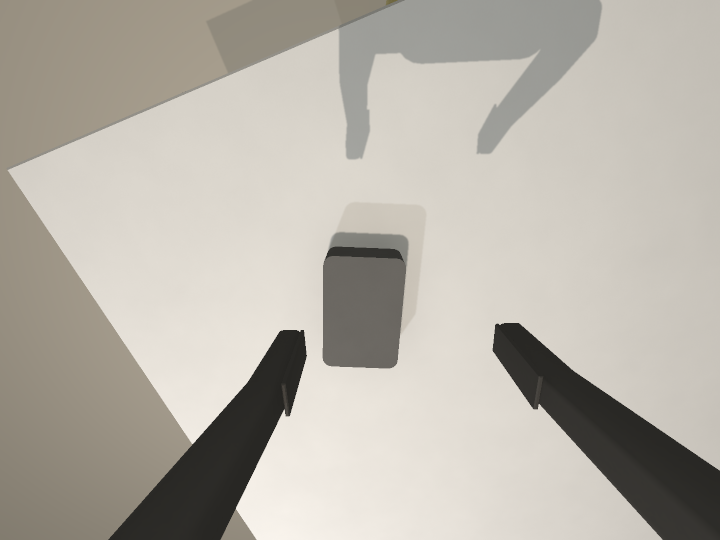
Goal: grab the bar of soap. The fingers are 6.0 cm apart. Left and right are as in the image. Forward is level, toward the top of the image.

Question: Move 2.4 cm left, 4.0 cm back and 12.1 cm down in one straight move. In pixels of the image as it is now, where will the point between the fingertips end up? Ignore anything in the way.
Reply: [344, 299]

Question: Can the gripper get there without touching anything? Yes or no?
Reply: No
